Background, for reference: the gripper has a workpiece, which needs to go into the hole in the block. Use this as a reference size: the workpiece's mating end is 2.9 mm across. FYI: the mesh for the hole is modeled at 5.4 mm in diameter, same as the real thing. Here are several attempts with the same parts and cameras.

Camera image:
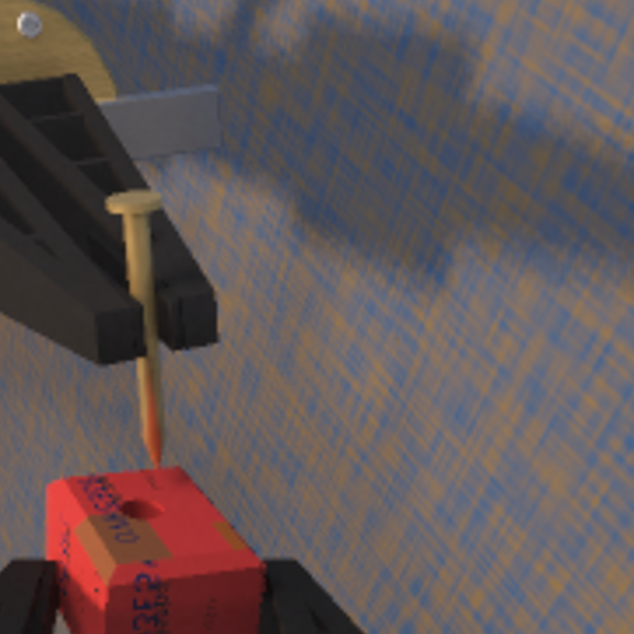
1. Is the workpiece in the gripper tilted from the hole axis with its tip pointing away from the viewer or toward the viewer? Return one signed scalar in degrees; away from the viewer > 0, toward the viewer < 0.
3

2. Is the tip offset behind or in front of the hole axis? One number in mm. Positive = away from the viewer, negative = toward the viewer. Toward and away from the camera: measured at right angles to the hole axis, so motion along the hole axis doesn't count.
7
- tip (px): (157, 468)
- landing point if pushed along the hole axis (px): (156, 485)
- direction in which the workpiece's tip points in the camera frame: [0.08, 0.90, 0.43]

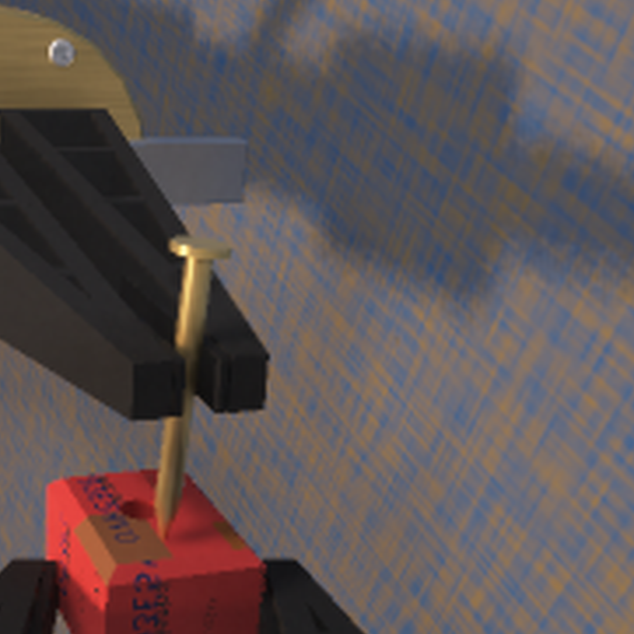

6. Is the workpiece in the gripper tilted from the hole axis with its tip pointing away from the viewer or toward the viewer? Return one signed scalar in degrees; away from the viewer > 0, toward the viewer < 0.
-3

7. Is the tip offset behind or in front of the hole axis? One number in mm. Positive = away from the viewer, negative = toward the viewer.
-8
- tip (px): (162, 540)
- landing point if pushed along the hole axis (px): (162, 541)
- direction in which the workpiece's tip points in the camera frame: [-0.12, 0.93, 0.35]

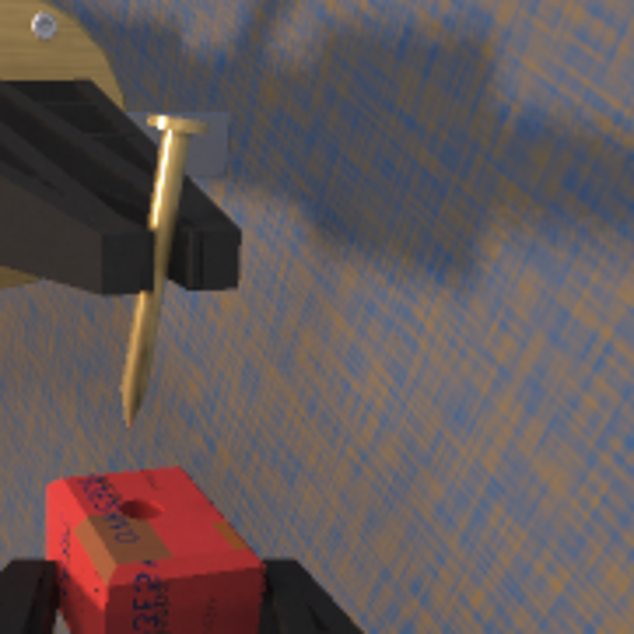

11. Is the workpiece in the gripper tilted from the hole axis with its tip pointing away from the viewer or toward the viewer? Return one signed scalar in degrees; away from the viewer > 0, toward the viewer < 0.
-5

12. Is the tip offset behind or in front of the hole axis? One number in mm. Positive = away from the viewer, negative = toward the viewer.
-3
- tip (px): (128, 427)
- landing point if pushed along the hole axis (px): (124, 522)
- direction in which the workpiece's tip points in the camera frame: [-0.16, 0.94, 0.31]

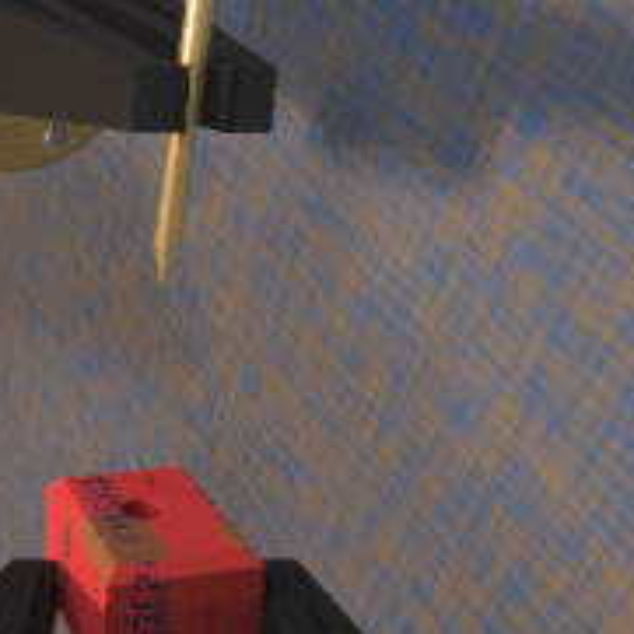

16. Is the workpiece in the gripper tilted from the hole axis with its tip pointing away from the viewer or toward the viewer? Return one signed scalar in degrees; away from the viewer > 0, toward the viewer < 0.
-1

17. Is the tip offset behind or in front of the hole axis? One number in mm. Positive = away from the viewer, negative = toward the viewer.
-1
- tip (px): (162, 283)
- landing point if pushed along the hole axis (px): (151, 515)
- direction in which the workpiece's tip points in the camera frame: [-0.13, 0.92, 0.37]

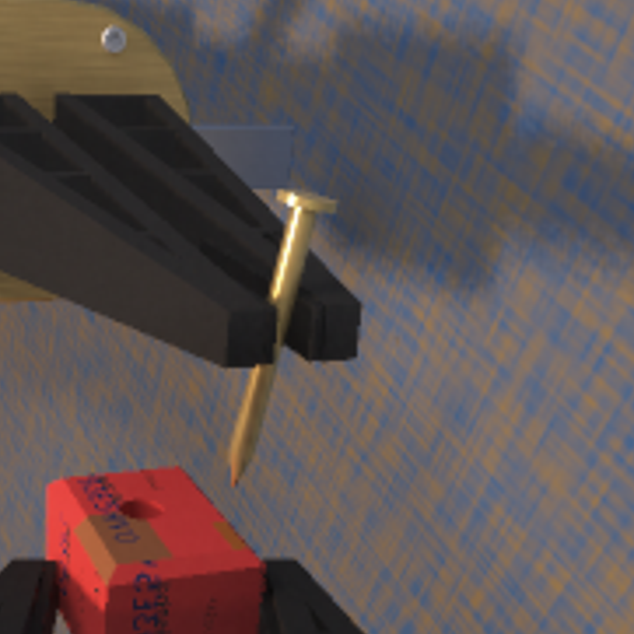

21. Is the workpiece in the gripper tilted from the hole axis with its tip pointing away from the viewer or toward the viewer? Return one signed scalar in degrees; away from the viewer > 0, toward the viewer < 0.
-4

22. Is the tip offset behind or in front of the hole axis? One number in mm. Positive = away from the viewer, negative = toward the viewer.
-3
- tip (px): (233, 486)
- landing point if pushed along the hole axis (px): (230, 524)
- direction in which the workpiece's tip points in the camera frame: [-0.21, 0.92, 0.34]

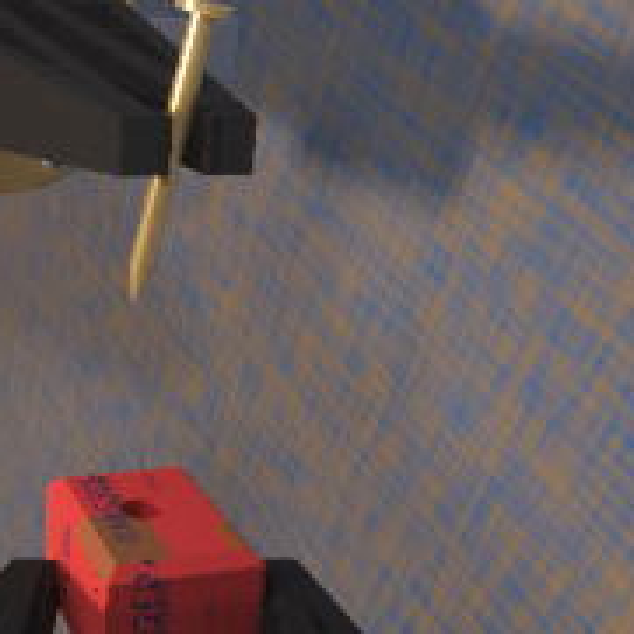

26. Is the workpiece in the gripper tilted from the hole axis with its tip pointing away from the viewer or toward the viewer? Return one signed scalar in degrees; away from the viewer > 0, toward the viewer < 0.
2

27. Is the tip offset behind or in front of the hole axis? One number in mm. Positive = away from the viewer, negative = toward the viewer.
7
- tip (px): (132, 303)
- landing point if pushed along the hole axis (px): (126, 483)
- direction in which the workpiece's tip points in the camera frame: [-0.24, 0.88, 0.42]

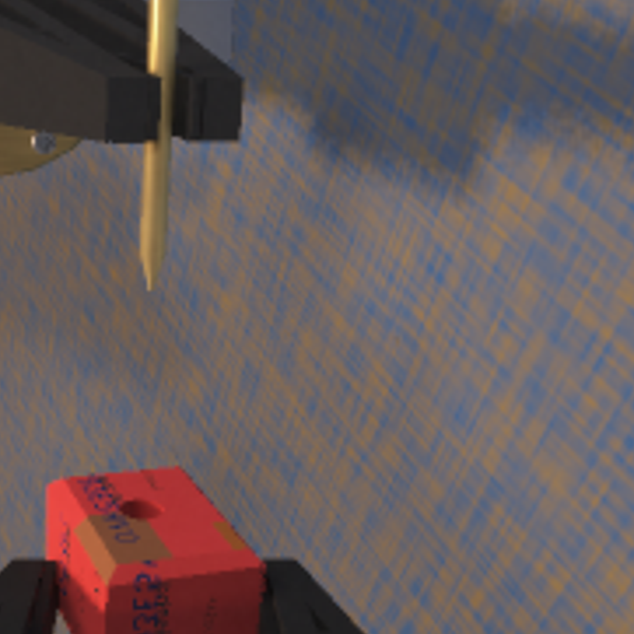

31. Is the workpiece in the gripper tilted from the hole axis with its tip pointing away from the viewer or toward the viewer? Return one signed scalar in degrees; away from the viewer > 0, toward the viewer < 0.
0

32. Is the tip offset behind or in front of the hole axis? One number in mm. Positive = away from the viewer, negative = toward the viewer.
0
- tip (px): (151, 290)
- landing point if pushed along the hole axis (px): (141, 509)
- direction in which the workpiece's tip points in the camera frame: [-0.04, 0.92, 0.40]

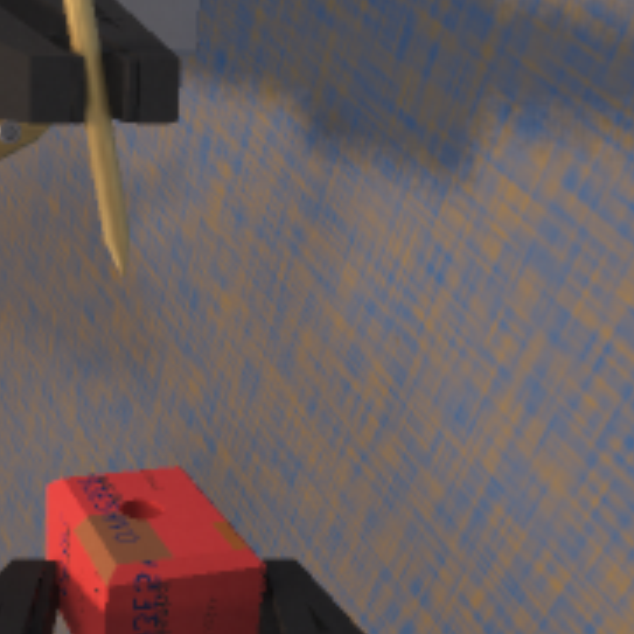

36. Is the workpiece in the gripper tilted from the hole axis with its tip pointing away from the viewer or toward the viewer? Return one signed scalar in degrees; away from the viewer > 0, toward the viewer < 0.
0

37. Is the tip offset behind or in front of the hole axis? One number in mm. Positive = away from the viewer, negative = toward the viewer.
-1
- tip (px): (123, 276)
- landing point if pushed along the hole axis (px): (115, 510)
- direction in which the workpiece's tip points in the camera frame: [0.15, 0.91, 0.39]
